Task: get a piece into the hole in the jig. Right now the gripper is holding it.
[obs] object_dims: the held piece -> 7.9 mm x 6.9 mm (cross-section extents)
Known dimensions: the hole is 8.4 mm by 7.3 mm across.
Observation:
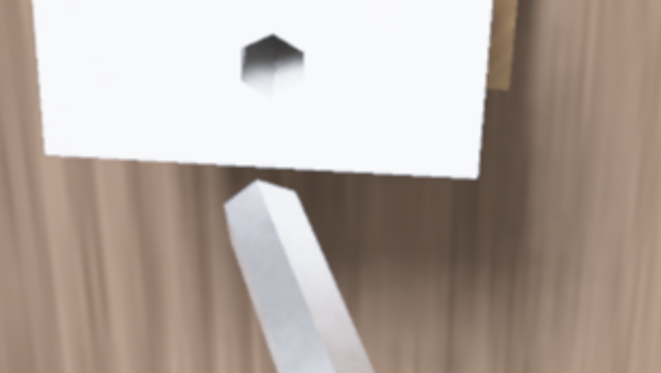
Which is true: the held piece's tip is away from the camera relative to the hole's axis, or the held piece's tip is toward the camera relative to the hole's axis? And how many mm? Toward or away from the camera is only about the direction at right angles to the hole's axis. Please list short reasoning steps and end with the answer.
Leading end at (262, 216), hole at (272, 66)
Gap along the axis ≈ 34.0 mm
Pushed straight in, it lands at (275, 80)
Its miss has a component of 12.9 px away from the camera
Scale that way ≈ 8.02 px/mm
Offset = 12.9 / 8.02 = 1.6 mm
So: away, 1.6 mm

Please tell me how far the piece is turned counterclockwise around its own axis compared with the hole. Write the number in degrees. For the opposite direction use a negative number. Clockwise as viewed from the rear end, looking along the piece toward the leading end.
8

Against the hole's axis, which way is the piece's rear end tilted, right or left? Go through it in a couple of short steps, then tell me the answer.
Leading end at (262, 216)
20 mm back along its center line: (303, 317)
If it were straight, that would be at (253, 321)
The difference has a component of 49.4 px right
At about 11.53 px/mm, that's 49.4 / 11.53 = 4.3 mm
Its rear end leans asin(4.3 / 20) = 12° that way, so its leading end points left
So: right

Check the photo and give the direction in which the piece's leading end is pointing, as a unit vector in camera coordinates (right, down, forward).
[-0.37, -0.54, 0.75]

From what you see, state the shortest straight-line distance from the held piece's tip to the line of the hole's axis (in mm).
1.7 mm
